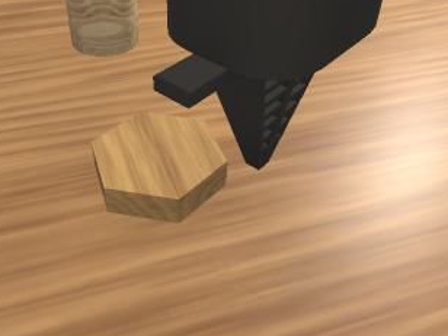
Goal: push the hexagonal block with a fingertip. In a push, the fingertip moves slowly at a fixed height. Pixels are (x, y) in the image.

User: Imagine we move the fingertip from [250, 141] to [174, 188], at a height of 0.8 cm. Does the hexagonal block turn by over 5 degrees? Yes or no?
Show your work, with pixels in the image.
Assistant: In the image, it goes mostly left.
The center of mass is at [158, 163].
The push's line passes below the center of mass.
Pushing left, below the center of mass, turns it clockwise.
Answer: Yes
